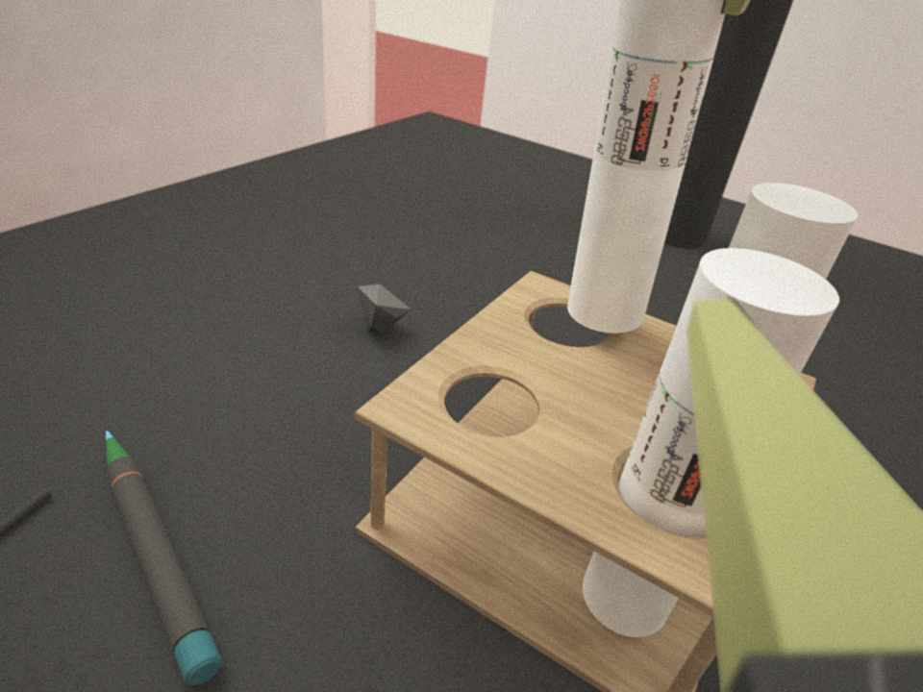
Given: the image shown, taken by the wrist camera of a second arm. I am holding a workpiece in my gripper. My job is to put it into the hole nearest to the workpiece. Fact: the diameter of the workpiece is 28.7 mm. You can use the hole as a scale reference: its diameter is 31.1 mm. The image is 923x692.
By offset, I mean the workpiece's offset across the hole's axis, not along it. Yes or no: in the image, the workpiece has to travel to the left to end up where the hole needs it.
Yes
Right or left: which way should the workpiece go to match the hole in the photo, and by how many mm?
Left, 12.8 mm
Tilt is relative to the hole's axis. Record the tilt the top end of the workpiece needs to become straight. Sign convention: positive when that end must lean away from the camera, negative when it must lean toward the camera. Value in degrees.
1.8°
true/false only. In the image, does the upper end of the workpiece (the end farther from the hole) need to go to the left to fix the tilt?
false
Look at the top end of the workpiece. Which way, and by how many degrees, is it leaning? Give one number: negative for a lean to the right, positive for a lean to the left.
+2.9°
